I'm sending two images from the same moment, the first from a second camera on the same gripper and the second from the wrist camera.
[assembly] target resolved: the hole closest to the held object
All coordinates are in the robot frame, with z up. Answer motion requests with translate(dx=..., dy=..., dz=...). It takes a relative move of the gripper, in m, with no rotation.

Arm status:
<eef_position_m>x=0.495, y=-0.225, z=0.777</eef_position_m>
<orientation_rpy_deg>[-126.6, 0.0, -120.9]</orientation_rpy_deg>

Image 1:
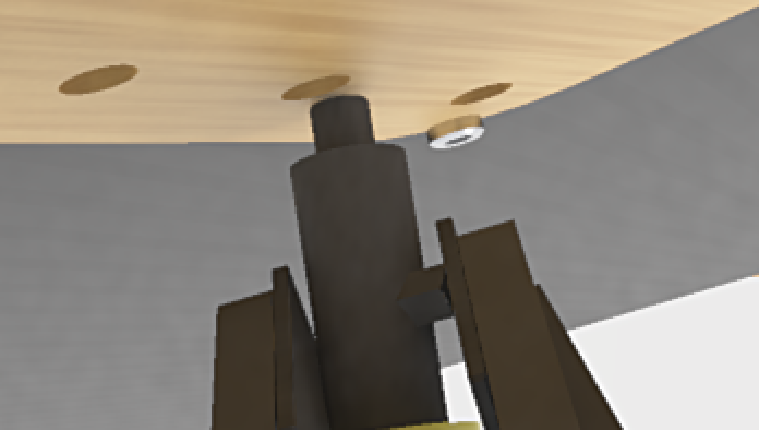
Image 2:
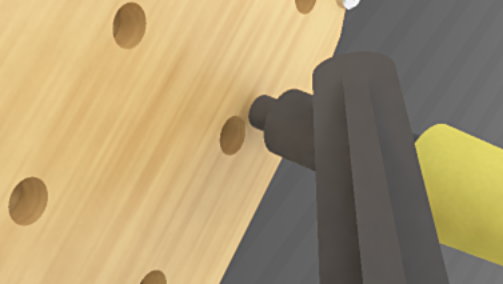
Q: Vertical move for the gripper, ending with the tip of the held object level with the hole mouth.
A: translate(dx=0.000, dy=0.000, dz=0.000)

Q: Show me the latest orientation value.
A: [-126.6, 0.0, -120.9]
